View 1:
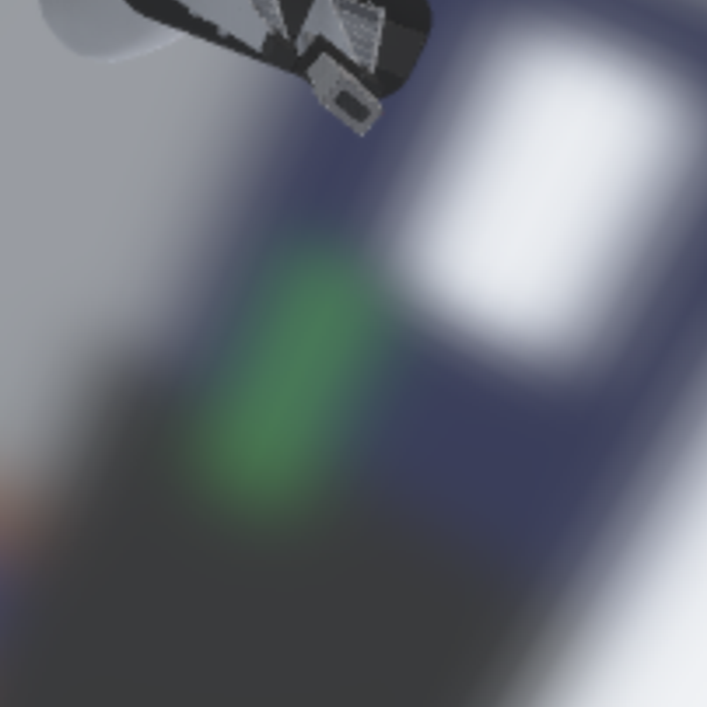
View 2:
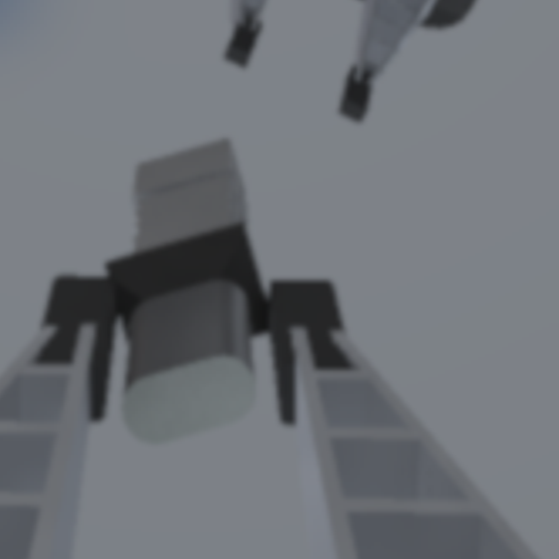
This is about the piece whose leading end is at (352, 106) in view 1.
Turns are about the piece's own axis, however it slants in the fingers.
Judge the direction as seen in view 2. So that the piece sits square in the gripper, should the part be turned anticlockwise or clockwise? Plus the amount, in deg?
17° clockwise
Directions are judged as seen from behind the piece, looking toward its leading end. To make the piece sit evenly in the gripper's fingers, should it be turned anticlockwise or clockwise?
clockwise
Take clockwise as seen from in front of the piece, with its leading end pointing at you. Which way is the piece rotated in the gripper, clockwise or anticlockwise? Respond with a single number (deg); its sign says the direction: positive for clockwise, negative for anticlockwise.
17
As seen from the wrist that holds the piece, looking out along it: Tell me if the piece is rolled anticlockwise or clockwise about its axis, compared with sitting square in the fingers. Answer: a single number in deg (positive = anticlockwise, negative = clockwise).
17
